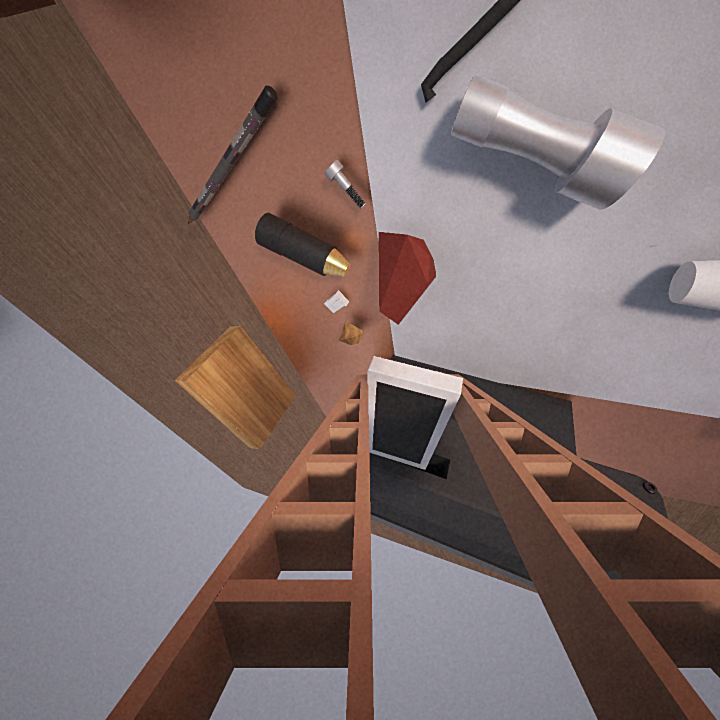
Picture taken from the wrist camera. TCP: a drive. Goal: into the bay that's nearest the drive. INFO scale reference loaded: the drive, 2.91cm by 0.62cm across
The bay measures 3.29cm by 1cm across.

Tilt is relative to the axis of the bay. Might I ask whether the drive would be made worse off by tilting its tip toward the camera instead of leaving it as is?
No
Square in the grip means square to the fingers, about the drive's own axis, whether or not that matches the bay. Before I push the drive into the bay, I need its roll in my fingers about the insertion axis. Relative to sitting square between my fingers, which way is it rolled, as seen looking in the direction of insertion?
Clockwise
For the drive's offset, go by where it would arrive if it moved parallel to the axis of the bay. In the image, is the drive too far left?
Yes
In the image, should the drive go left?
No
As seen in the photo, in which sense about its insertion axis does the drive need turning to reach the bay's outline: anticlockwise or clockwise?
clockwise
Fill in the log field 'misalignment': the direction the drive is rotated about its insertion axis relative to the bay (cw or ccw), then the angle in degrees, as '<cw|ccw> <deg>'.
ccw 3.6
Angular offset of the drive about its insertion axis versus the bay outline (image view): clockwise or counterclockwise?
counterclockwise
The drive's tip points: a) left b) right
a
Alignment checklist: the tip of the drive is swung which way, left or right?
left
